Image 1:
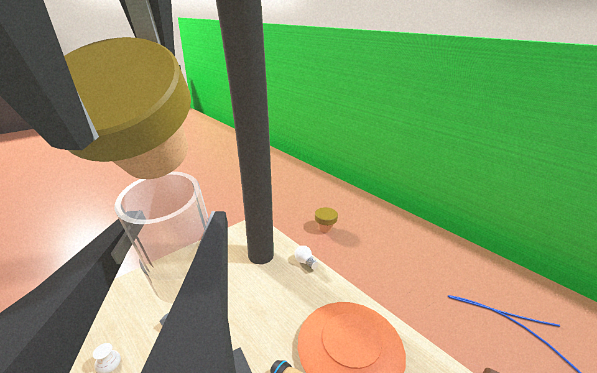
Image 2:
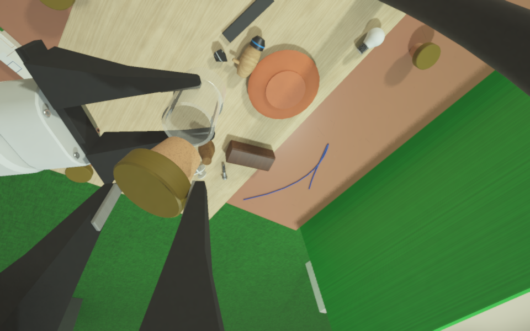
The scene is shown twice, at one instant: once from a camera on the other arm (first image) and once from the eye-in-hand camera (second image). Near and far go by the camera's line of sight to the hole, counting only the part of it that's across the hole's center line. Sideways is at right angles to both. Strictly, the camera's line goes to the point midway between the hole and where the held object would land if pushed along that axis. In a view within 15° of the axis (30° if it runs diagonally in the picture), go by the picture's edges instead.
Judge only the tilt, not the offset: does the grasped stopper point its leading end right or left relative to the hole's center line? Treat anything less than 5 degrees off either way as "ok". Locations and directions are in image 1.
right
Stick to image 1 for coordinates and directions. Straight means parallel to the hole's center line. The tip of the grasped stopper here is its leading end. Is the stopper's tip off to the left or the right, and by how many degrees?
The right, 10.2°
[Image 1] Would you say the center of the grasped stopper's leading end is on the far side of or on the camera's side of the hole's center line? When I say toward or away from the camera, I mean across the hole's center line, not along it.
camera's side
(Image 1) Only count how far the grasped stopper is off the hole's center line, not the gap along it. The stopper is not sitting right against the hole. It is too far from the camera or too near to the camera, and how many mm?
Too near to the camera, by 3.4 mm.
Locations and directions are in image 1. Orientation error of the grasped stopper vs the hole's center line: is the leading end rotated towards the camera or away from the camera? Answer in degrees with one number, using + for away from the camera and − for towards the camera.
18.0
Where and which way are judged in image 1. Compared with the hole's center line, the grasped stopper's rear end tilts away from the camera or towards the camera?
towards
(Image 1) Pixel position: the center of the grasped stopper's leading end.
(155, 151)
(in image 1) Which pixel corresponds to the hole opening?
(158, 195)
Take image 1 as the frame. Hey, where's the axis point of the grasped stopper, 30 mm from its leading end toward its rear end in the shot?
(111, 88)
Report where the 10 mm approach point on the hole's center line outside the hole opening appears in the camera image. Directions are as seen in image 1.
(150, 175)
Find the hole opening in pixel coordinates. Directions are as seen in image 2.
(188, 125)
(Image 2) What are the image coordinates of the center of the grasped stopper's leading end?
(182, 153)
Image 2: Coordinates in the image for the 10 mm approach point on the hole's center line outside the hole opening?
(184, 134)
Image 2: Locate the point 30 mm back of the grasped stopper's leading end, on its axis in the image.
(150, 188)
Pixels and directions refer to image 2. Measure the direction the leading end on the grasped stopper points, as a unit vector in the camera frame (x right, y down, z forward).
[0.35, -0.64, 0.68]
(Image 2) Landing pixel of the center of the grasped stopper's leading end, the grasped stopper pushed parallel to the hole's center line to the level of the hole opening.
(190, 133)
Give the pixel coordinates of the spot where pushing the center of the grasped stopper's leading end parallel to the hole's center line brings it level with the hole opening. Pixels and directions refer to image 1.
(171, 195)
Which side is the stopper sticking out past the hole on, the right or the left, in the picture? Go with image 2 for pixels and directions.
right
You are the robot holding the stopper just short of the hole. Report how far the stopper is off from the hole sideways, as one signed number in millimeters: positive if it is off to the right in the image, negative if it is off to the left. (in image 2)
+2.7 mm
